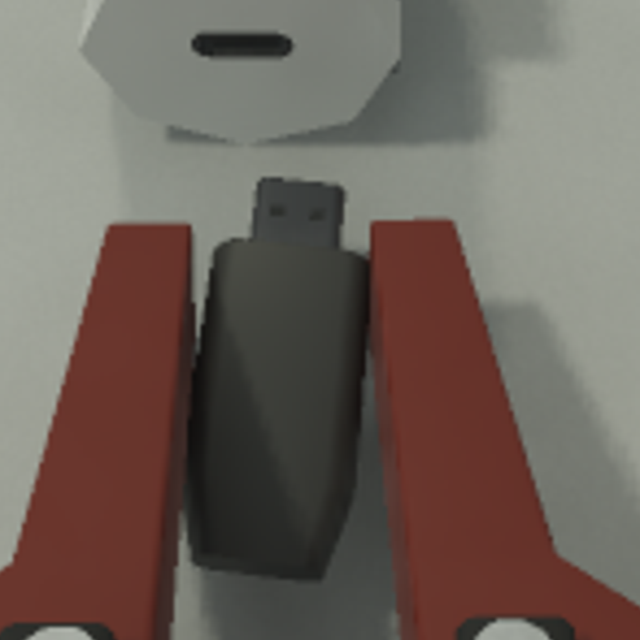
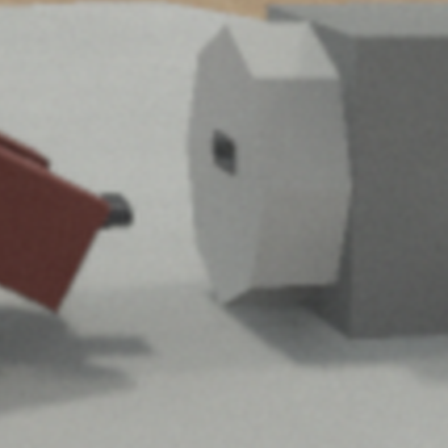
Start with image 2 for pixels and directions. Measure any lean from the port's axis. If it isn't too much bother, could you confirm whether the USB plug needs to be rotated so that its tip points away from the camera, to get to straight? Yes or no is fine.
Yes
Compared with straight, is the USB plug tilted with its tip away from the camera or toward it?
It's tilted with its tip toward the camera.
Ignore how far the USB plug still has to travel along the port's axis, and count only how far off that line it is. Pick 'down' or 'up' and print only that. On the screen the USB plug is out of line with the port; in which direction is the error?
down
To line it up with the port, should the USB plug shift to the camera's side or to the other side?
the other side
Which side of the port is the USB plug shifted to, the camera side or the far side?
The camera side, 5.1 mm.
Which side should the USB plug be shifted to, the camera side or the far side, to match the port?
The far side, 5.1 mm.
